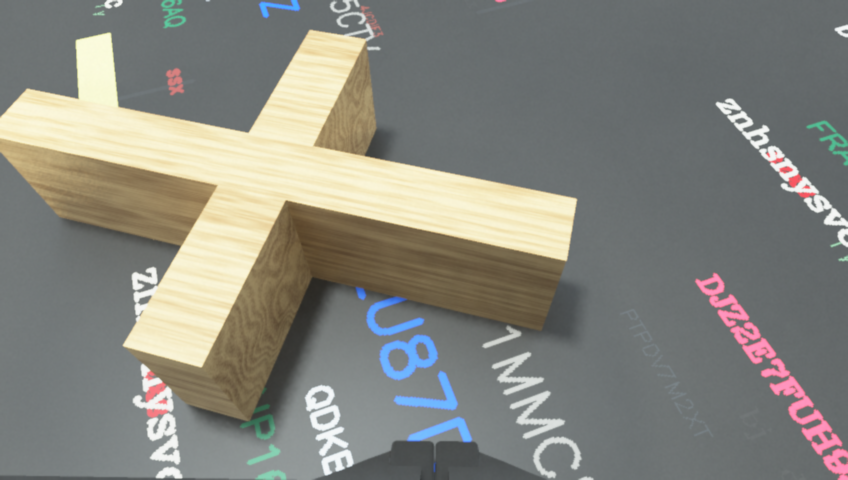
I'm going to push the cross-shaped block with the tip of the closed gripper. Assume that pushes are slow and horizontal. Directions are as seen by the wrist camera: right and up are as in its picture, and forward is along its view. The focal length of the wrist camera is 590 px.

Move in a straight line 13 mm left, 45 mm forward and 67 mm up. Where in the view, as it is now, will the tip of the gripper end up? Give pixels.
(384, 157)

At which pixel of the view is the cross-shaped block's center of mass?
(282, 209)

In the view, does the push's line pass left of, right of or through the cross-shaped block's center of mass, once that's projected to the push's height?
Right of it

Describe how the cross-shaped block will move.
It slides, and turns counterclockwise by about 25° (seen from above).
